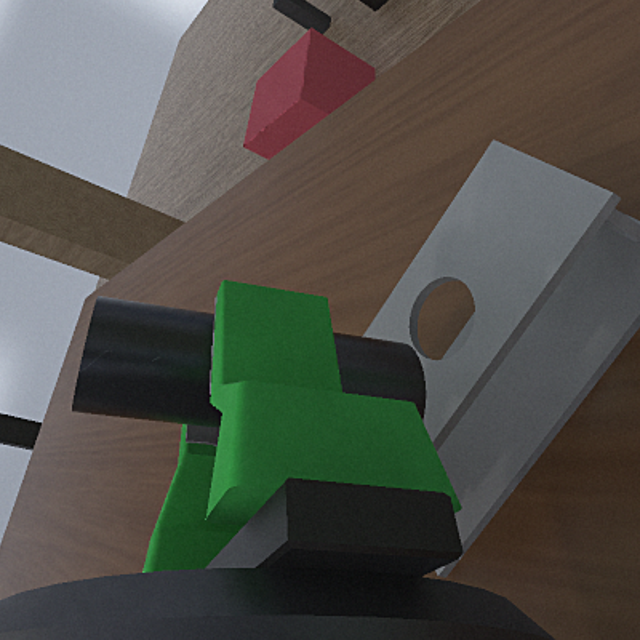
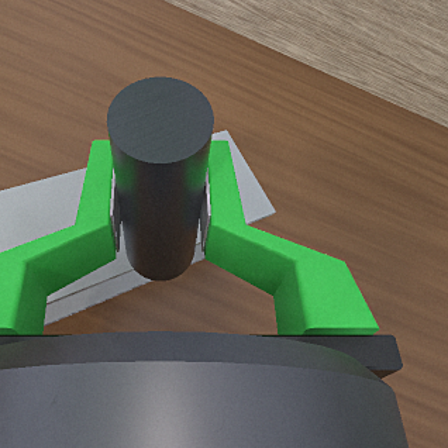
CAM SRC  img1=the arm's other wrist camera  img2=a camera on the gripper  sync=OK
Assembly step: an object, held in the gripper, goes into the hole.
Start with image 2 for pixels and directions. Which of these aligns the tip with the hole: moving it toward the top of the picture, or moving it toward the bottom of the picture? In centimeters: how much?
2.3 cm up

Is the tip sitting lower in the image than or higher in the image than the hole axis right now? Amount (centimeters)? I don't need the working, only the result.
2.3 cm lower

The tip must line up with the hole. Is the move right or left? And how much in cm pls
0.3 cm right

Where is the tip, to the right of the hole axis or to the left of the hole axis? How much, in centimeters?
0.3 cm left

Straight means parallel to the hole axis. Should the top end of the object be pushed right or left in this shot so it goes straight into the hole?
Right.

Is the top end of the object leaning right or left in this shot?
Left.

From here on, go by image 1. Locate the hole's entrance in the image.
(440, 317)

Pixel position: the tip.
(400, 393)

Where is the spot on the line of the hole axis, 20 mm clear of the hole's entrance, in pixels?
(380, 291)

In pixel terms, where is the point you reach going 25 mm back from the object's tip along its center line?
(288, 378)

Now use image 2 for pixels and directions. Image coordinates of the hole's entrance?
(153, 202)

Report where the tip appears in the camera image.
(160, 246)

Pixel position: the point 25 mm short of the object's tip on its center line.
(160, 209)

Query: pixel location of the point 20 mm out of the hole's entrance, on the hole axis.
(171, 175)

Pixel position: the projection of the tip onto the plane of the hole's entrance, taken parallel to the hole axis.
(144, 265)

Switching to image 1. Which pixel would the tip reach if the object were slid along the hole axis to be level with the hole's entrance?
(455, 412)

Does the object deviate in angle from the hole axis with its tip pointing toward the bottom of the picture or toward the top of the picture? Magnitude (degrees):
11° up

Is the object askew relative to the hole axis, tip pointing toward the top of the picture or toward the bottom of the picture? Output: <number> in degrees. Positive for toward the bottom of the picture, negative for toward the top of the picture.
-11

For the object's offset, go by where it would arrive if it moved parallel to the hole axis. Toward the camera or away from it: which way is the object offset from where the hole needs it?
Toward

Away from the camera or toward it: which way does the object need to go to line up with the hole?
away
